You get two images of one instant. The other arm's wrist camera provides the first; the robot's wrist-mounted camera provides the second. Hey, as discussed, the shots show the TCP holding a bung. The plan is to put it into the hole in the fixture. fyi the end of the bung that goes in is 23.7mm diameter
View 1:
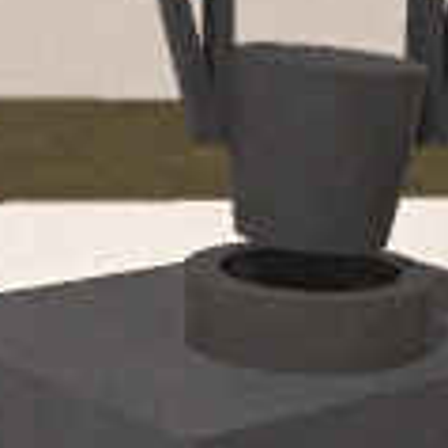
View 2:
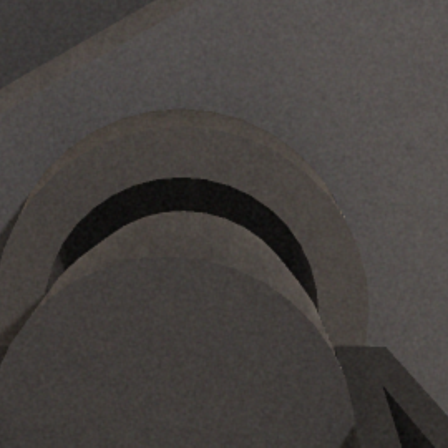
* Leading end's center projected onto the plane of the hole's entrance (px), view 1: [308, 268]
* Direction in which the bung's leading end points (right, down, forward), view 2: [0.05, -0.12, 0.99]
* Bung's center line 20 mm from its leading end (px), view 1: [326, 80]
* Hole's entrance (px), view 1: [310, 268]
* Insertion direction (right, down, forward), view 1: [-0.05, 0.95, 0.32]
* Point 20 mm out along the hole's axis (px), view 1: [318, 114]
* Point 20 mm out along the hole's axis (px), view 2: [182, 396]
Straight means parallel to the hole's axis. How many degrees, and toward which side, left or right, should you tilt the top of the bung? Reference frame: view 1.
2.7 degrees, left
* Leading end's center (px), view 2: [183, 327]
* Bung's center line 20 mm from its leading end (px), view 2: [172, 419]
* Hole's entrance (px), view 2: [181, 311]
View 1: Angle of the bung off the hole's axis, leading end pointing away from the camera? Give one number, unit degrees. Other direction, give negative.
-0.8
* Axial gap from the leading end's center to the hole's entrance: 4 mm
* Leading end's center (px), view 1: [310, 235]
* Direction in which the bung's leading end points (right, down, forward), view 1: [-0.10, 0.95, 0.31]
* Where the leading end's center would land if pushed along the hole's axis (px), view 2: [183, 311]
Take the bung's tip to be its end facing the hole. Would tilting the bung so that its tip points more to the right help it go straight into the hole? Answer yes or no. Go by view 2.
no
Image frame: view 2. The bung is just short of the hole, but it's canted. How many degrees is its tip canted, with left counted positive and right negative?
-2.8°
